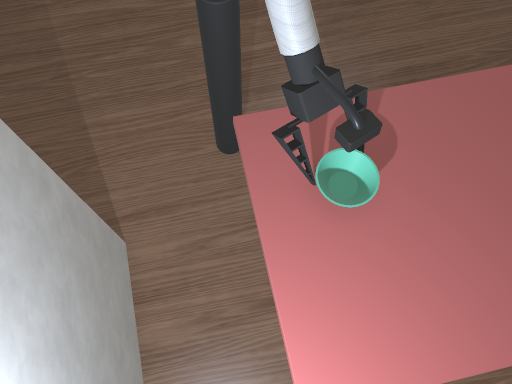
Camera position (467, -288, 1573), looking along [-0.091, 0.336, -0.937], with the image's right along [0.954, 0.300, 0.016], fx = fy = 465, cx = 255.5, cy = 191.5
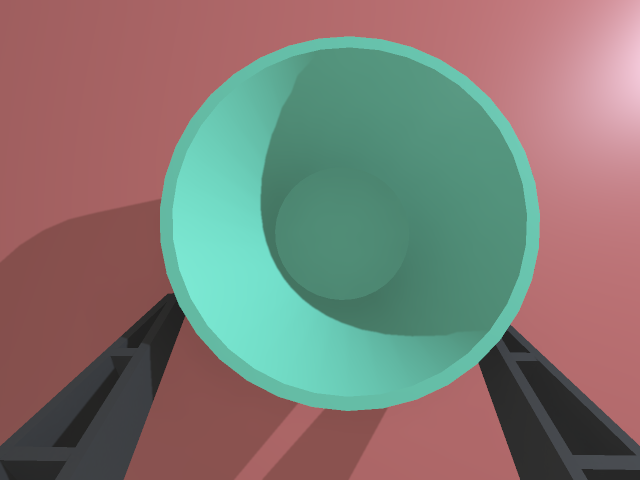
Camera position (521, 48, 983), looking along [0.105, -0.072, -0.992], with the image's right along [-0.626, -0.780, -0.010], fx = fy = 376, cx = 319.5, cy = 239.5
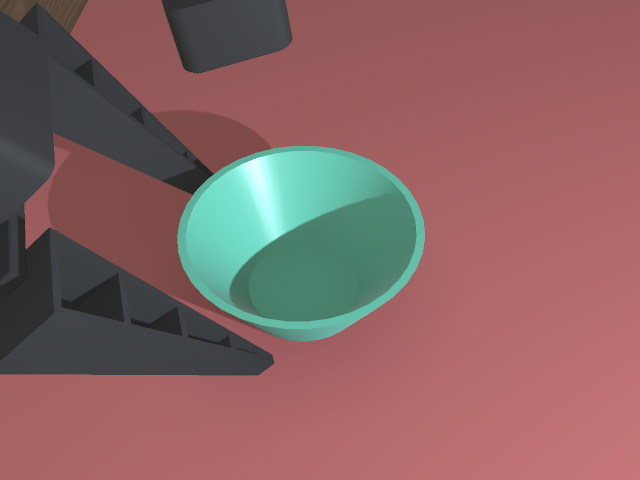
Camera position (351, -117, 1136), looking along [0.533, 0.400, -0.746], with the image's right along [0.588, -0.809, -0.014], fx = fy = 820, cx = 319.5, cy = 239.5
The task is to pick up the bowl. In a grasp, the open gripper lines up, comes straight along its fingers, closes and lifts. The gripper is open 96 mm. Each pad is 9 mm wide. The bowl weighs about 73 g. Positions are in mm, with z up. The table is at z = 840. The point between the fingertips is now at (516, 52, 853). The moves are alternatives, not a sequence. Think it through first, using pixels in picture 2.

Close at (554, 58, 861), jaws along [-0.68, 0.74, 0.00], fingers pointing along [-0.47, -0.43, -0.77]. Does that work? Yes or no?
Open fingertips: (208, 375) and (261, 89)
Their height above the table: 21 mm
Way in: clear.
The fingers overlap it by 26 mm from their tips.
They meet a corner or a slope.
That's too steep for friction to hold.
Answer: No

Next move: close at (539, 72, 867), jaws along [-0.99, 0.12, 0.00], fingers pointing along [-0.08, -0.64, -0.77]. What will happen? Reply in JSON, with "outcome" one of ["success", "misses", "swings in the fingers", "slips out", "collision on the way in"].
Open fingertips: (148, 161) and (305, 431)
Their height above the table: 27 mm
Way in: clear.
The fingers overlap it by 17 mm from their tips.
They meet a corner or a slope.
That's too steep for friction to hold.
Answer: {"outcome": "slips out"}
